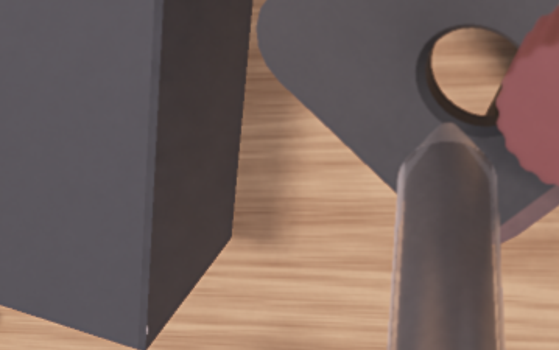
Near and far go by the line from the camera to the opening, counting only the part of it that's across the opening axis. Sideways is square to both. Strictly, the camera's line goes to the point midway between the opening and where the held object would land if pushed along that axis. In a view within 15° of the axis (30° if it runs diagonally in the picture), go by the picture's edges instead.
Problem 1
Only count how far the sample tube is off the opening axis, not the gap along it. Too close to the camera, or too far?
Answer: Too far.

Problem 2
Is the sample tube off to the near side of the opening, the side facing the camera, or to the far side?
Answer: far

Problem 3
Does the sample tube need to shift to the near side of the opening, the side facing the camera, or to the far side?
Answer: near

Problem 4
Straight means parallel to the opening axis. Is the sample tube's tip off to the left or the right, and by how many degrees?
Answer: The left, 16°

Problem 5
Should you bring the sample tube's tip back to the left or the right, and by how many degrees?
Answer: The right, 16°
